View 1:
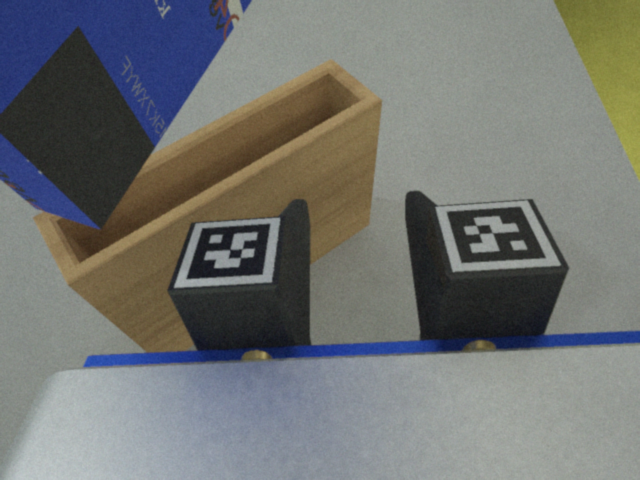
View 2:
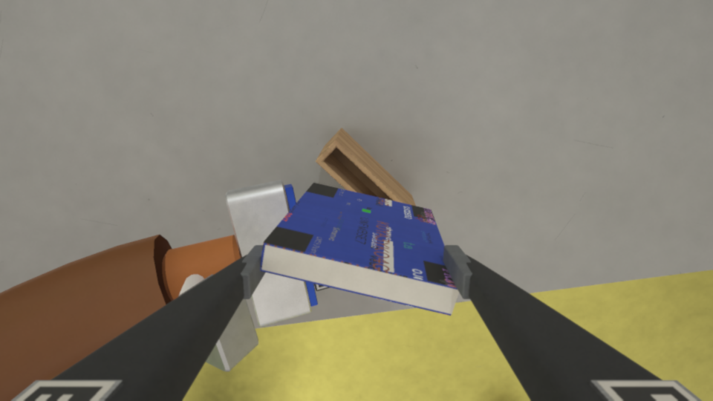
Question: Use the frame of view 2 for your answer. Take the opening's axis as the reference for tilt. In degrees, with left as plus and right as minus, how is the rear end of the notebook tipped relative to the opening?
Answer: +3°
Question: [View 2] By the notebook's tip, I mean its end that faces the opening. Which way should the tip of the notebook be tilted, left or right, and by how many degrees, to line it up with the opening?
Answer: Left, 3 degrees
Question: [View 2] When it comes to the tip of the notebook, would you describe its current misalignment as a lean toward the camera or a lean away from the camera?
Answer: Away
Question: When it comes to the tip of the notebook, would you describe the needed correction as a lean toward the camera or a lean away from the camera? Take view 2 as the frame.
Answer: Toward
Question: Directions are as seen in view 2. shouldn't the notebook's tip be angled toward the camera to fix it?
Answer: yes
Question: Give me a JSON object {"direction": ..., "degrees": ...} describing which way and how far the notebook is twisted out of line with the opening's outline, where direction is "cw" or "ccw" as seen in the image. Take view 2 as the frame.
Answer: {"direction": "ccw", "degrees": 32}
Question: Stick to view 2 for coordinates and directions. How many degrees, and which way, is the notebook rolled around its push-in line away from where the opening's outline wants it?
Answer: 32° counterclockwise.
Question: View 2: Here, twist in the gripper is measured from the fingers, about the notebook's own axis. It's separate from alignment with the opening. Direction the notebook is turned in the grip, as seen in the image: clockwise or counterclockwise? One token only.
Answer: clockwise
